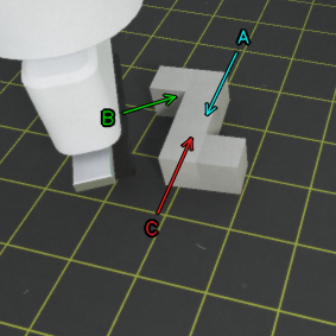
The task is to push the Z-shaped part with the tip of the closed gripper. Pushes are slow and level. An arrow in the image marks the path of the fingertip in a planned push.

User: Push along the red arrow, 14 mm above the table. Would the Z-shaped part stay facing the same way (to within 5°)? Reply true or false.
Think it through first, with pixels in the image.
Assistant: The push goes from (157, 213) to (191, 138).
In the image, it goes mostly up.
The center of mass is at (197, 126).
The push's line passes through the center of mass.
Pushing up, through the center of mass, slides it with almost no turn.
Answer: true
